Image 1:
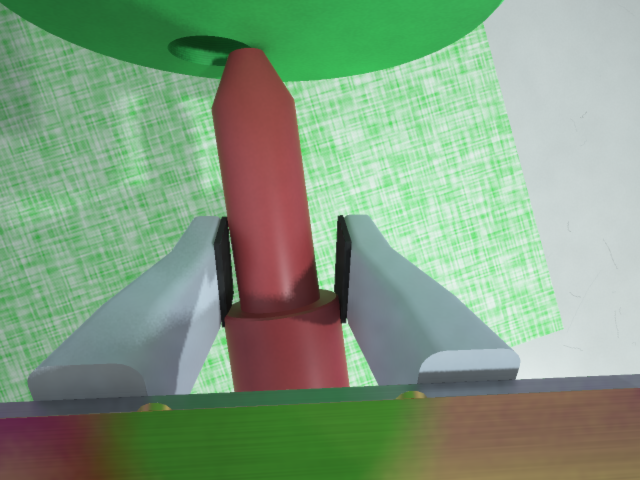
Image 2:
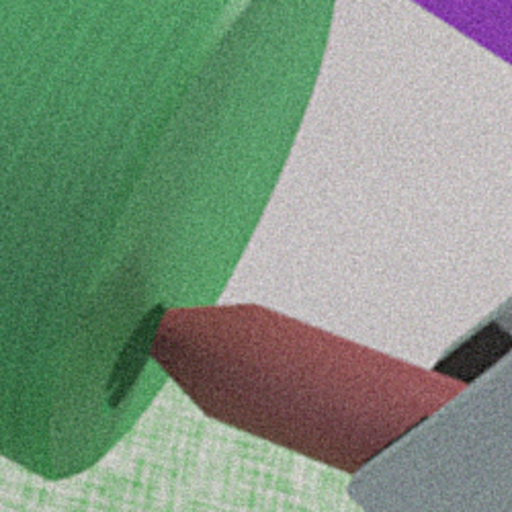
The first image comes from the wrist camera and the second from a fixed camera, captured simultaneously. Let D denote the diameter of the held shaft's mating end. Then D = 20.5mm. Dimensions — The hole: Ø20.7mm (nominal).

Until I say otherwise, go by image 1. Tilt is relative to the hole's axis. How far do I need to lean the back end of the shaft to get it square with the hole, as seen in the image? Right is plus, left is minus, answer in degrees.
-7°
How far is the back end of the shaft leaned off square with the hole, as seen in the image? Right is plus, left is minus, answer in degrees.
7°
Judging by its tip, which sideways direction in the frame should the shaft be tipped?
Right
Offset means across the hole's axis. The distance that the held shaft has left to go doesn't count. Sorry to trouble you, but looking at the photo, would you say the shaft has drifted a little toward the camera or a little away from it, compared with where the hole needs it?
toward
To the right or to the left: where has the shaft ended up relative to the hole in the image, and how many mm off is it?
To the right, 8.1 mm
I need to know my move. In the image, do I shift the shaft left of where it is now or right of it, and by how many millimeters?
Left of it, 8.1 mm
